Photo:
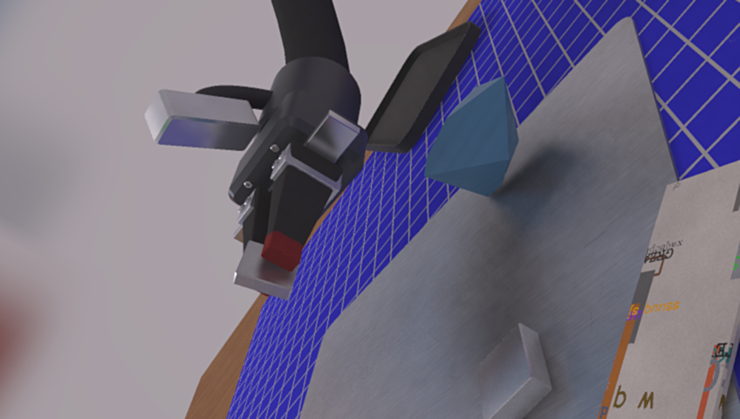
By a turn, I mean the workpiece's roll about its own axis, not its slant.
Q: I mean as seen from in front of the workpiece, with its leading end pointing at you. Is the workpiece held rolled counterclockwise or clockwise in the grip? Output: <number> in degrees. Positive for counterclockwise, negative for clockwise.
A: 18
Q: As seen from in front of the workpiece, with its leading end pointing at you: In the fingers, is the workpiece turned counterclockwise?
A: Yes
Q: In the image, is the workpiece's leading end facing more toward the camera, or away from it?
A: Toward
